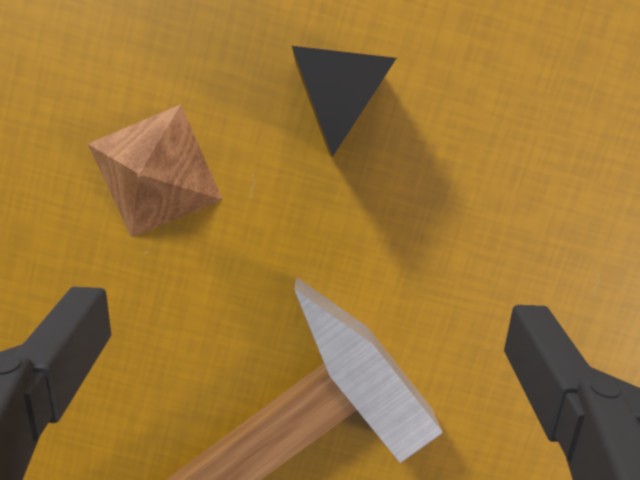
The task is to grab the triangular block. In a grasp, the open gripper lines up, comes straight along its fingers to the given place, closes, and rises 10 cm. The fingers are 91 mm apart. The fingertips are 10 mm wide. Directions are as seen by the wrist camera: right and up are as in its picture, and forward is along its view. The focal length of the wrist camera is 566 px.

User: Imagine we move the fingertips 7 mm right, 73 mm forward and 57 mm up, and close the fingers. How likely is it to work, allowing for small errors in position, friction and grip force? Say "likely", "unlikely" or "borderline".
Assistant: borderline

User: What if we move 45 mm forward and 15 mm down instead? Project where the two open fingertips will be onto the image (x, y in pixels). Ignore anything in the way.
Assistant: (163, 344) and (459, 356)

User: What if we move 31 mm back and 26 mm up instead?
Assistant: (41, 185) and (567, 208)

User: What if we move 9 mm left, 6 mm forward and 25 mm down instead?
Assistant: (79, 415) and (460, 430)
